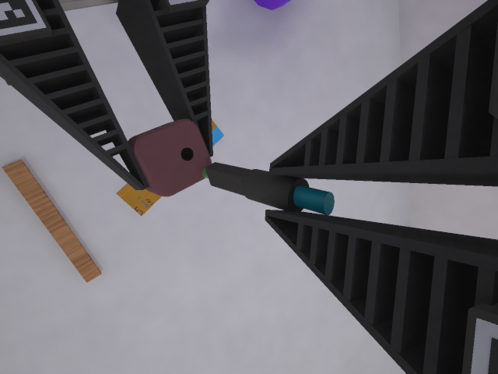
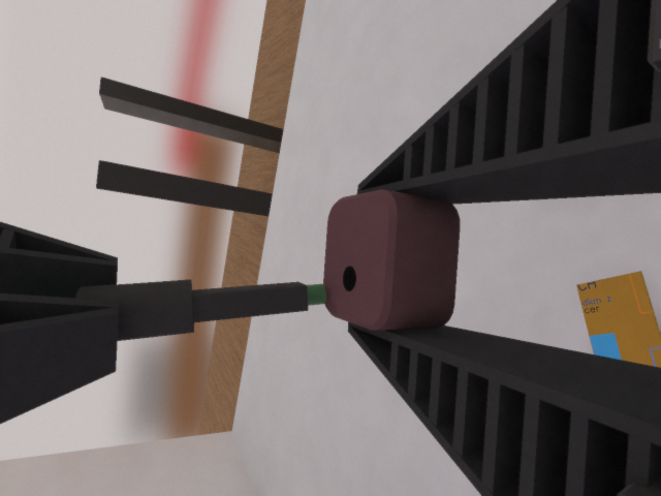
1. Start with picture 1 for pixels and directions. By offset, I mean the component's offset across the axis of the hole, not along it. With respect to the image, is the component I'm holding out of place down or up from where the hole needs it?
down
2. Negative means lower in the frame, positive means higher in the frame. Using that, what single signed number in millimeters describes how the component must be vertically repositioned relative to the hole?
+6.4 mm
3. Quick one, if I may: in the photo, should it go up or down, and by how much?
Up, 6.4 mm
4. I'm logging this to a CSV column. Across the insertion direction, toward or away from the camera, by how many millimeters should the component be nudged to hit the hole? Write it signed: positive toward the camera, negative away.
8.0
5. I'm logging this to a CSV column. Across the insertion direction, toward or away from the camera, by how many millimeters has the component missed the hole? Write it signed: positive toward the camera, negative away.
-8.0
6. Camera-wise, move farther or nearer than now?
Nearer
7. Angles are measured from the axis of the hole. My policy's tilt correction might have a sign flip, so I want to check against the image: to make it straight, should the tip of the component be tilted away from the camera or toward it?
The tip should be tilted away from the camera.
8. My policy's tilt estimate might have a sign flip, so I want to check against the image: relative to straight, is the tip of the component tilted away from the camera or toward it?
The tip is tilted toward the camera.
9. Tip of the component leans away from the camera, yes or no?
No
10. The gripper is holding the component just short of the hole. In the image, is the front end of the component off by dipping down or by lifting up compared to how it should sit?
up
